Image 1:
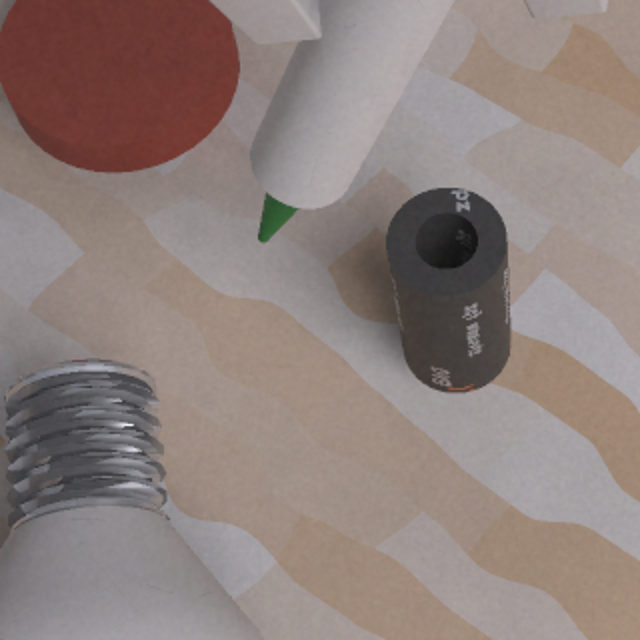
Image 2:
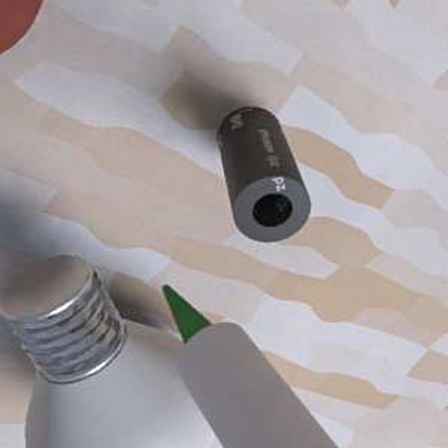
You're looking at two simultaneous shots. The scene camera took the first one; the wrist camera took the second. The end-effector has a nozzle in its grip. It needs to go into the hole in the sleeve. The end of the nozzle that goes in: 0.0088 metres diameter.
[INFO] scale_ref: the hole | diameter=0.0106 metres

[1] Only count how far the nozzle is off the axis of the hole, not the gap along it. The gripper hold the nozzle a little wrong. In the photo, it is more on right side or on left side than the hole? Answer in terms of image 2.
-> Left side
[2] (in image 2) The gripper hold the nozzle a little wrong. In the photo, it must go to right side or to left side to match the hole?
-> Right side
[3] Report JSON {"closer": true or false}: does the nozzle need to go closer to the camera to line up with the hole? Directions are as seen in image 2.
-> {"closer": true}
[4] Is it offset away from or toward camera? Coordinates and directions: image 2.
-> Away
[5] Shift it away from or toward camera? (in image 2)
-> Toward
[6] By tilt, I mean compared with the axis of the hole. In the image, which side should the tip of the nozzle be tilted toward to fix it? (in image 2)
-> Right
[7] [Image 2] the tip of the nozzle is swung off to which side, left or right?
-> left
